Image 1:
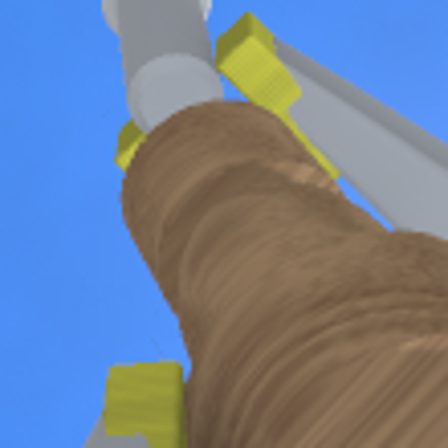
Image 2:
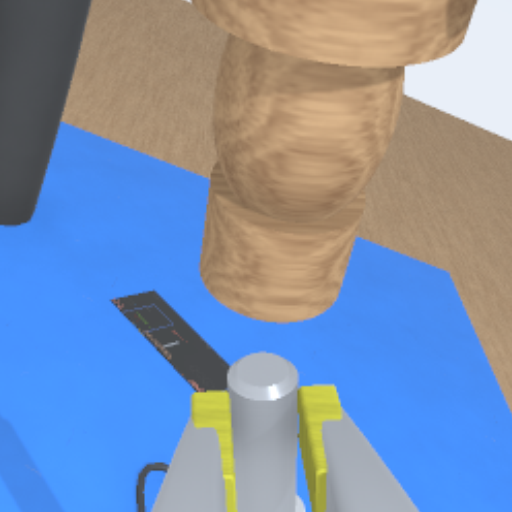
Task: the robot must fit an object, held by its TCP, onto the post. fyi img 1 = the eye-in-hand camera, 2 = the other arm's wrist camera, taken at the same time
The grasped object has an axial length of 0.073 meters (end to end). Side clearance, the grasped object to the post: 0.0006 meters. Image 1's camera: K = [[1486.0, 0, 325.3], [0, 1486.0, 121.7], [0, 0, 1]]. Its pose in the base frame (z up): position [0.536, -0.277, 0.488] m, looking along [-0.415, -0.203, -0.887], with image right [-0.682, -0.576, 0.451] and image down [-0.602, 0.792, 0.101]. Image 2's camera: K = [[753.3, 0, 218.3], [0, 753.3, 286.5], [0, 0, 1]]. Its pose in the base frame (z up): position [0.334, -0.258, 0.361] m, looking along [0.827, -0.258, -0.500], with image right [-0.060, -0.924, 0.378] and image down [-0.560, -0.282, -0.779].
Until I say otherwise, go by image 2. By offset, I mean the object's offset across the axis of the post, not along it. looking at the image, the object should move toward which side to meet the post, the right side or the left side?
the left side
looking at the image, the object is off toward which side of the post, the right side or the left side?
the right side
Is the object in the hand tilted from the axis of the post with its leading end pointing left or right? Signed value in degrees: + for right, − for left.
-9
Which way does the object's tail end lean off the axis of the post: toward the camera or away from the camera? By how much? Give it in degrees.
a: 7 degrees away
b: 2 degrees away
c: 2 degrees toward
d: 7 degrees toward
d
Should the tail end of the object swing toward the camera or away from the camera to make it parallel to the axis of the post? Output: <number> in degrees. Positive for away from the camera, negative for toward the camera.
7
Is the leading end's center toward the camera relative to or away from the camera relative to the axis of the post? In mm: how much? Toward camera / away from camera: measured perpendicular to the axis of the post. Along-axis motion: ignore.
2.9 mm toward
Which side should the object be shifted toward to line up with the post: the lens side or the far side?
the far side
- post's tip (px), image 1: [176, 103]
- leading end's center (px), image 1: [213, 186]
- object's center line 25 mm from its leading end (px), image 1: [272, 272]
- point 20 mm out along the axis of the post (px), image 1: [187, 160]
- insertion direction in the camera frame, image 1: [-0.17, -0.42, 0.89]
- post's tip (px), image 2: [262, 369]
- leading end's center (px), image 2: [269, 273]
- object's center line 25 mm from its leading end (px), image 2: [293, 161]
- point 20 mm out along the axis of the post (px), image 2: [261, 291]
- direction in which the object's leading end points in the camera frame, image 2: [-0.11, 0.74, 0.66]
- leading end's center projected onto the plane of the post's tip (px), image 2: [270, 378]
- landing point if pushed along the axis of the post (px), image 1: [196, 109]
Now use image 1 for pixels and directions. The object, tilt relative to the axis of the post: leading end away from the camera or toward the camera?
toward
